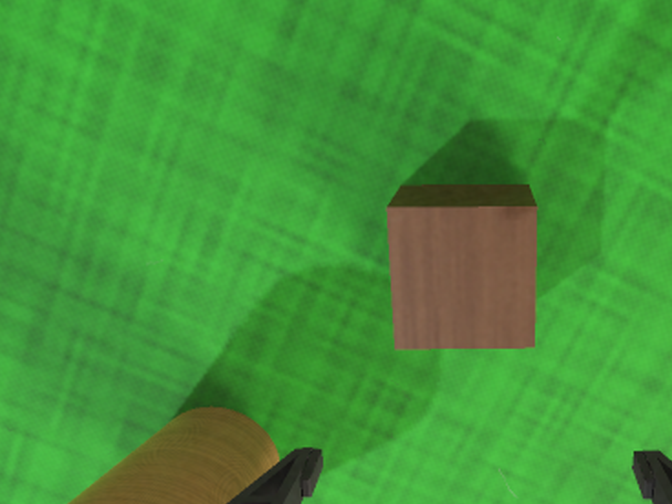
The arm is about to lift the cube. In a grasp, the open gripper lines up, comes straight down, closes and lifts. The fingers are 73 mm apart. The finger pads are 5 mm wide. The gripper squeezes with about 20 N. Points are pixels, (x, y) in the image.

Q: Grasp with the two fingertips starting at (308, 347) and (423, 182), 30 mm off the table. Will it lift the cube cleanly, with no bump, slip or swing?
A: No.
